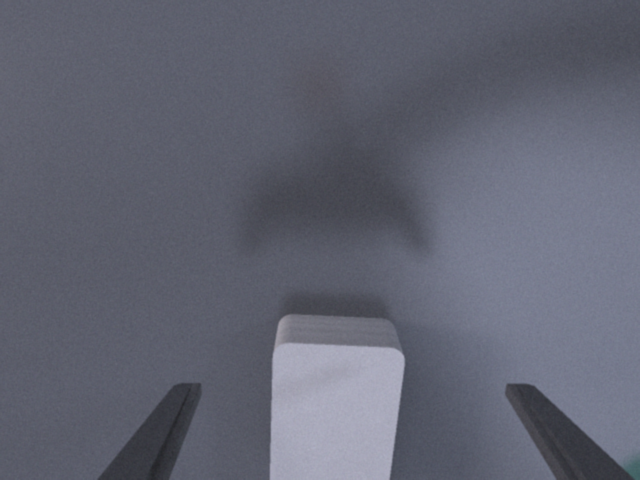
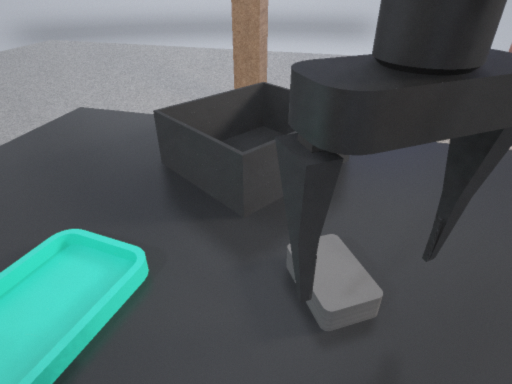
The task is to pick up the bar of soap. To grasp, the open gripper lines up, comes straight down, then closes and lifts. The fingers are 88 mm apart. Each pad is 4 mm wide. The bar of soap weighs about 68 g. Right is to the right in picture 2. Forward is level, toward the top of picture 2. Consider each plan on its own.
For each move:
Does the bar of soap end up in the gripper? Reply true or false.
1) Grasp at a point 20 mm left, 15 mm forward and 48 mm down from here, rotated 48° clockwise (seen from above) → false
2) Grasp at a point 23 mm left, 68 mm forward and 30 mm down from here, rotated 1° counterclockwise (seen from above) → false
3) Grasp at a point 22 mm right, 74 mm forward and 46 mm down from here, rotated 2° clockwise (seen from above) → false
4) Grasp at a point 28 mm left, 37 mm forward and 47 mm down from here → true
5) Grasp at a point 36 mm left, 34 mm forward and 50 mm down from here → false
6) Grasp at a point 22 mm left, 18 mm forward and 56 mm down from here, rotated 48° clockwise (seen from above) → false
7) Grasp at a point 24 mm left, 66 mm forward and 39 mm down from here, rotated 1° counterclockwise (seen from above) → true
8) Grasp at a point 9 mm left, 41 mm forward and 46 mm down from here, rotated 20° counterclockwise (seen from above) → true
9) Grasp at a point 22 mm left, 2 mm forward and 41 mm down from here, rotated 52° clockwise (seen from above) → false
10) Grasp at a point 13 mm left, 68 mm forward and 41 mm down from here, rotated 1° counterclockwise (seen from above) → true
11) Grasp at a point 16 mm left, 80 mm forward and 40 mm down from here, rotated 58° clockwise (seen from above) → false
